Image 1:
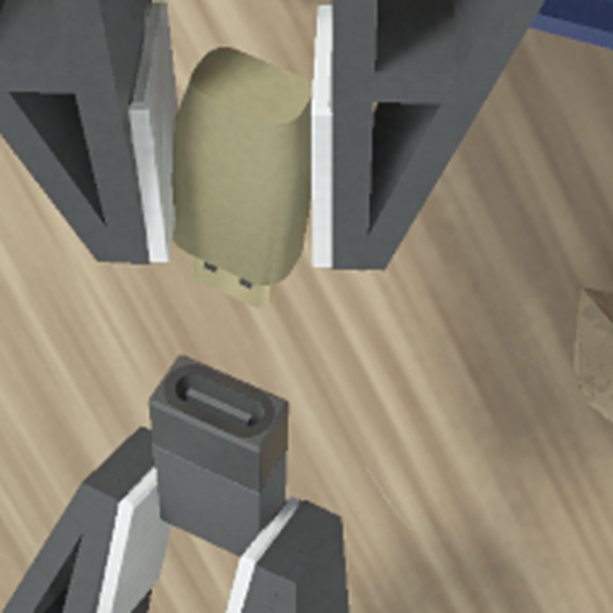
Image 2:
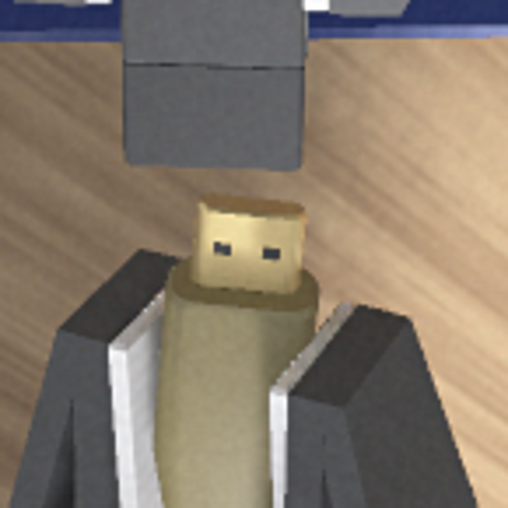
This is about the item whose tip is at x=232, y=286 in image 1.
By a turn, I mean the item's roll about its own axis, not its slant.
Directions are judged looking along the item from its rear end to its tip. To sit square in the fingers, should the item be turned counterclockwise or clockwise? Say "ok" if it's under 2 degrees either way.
Counterclockwise
